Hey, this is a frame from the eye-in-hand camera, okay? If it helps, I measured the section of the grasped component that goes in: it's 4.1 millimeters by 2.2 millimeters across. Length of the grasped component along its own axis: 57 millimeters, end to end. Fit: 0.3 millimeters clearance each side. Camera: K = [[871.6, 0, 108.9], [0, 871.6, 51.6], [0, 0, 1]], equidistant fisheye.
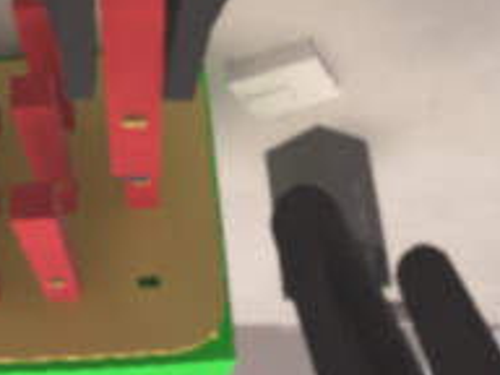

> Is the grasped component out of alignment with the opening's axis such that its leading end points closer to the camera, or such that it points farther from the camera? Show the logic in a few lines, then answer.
Leading end at (136, 175)
30 mm back along its center line: (133, 69)
If it were straight, that would be at (129, 82)
The difference has a component of 12.0 px farther from the camera
At about 7.03 px/mm, that's 12.0 / 7.03 = 1.7 mm
Its back end leans asin(1.7 / 30) = 3° that way, so its leading end points closer to the camera
Answer: closer
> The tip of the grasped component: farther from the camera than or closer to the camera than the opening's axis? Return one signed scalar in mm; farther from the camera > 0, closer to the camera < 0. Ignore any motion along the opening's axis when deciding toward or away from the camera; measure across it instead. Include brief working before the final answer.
Leading end at (136, 175), opening at (148, 281)
Gap along the axis ≈ 52.8 mm
Pushed straight in, it lands at (143, 271)
Its miss has a component of 10.9 px farther from the camera
Scale that way ≈ 4.55 px/mm
Offset = 10.9 / 4.55 = 2.4 mm
Answer: 2.4
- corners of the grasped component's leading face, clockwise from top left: (123, 169), (149, 168), (149, 181), (123, 181)
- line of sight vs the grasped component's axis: 26 degrees
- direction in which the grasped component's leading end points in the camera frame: [0.04, 0.56, 0.83]
